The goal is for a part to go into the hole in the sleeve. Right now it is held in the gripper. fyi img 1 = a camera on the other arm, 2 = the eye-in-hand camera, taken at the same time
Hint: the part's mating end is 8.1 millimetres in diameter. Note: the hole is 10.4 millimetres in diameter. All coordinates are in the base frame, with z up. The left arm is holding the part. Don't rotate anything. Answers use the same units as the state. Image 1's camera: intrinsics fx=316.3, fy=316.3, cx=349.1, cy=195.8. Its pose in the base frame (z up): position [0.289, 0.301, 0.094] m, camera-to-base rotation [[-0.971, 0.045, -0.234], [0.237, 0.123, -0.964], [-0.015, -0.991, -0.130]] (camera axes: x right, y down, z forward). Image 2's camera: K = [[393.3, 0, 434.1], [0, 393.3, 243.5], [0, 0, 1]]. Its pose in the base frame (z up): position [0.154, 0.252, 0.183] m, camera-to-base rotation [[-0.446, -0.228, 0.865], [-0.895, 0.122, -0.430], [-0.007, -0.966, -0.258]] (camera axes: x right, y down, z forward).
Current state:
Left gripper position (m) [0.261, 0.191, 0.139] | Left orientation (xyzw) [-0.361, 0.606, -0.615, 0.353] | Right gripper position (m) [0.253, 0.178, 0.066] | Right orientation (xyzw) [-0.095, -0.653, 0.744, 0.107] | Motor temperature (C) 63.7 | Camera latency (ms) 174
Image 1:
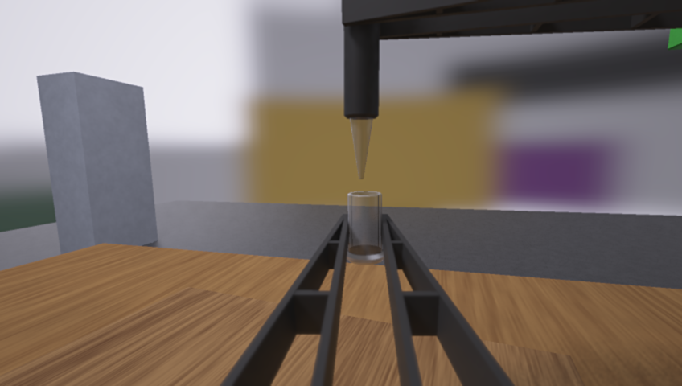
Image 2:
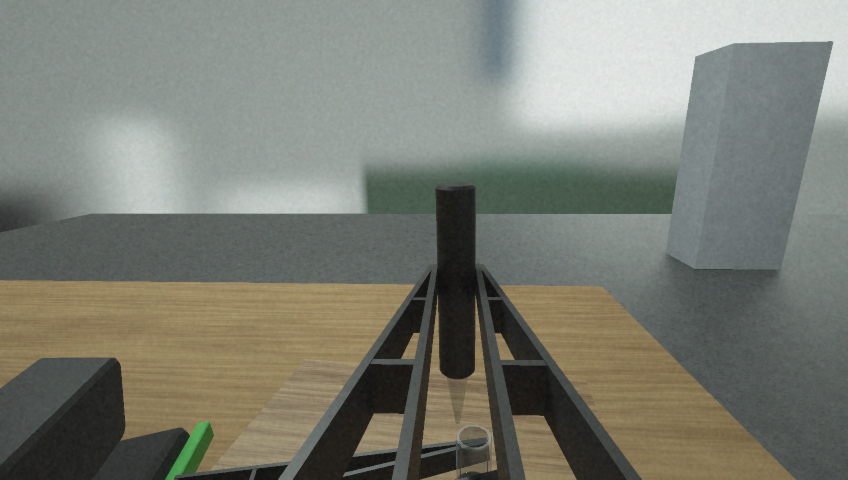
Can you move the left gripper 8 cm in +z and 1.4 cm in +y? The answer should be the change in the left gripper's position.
[0.000, 0.014, 0.080]
